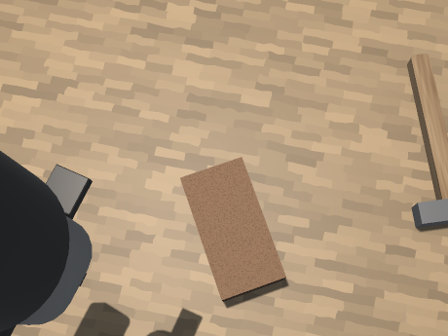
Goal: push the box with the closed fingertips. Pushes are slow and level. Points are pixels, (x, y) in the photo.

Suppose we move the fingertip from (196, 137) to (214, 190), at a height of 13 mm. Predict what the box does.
It slides along with almost no turn.
